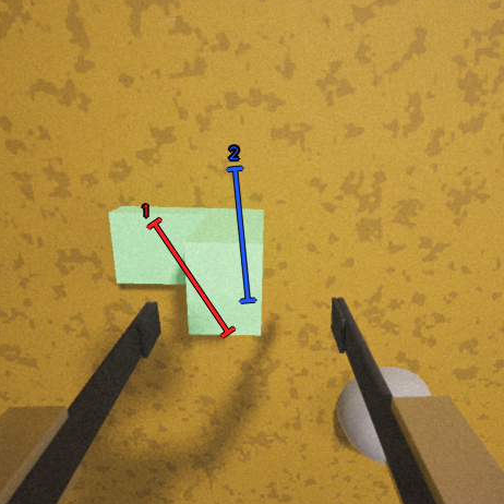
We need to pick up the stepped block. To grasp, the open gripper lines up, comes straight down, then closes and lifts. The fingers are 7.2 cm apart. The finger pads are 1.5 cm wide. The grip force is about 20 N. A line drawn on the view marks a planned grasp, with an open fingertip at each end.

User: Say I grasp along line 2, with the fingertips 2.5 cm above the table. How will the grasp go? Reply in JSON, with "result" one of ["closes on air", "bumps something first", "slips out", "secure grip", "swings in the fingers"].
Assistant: {"result": "secure grip"}
